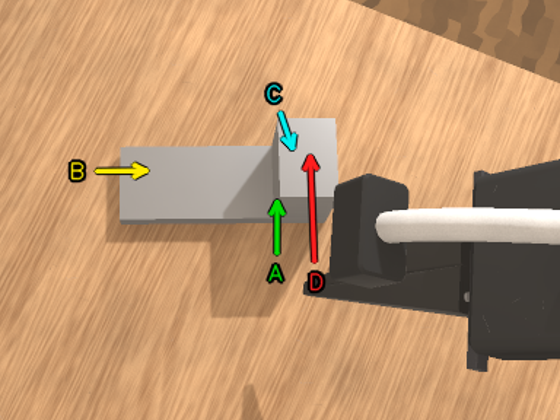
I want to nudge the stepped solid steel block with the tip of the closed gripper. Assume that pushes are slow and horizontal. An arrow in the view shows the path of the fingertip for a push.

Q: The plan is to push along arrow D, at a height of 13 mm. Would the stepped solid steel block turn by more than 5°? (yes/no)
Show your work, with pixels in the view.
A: The push goes from (314, 261) to (310, 157).
In the view, it goes mostly up.
The center of mass is at (261, 177). Projected to the push's height, it's at (260, 181).
The push's line passes right of the center of mass.
Pushing up, right of the center of mass, turns it counterclockwise.
Answer: yes
